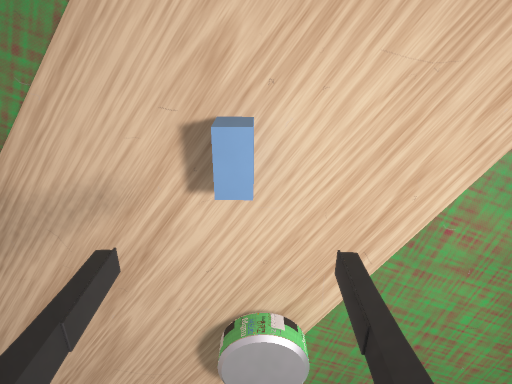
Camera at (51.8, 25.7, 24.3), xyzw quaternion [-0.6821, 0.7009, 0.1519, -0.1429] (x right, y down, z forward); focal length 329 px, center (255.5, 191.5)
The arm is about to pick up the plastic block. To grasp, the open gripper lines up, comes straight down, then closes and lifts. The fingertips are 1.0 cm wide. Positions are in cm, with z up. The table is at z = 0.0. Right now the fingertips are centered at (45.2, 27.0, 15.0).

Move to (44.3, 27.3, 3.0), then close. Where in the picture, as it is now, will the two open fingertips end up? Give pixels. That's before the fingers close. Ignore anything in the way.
(184, 165) and (292, 166)

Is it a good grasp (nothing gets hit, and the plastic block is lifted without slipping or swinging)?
Yes.
